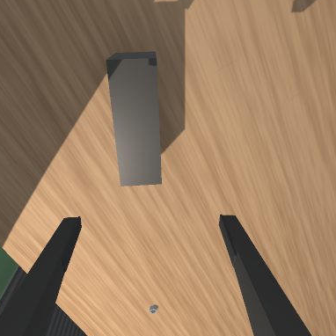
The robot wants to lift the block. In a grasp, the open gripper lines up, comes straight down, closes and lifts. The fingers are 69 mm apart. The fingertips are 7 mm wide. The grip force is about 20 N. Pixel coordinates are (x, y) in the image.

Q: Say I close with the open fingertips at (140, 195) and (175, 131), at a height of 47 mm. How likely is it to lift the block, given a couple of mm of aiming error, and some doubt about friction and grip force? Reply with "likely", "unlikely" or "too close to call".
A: unlikely
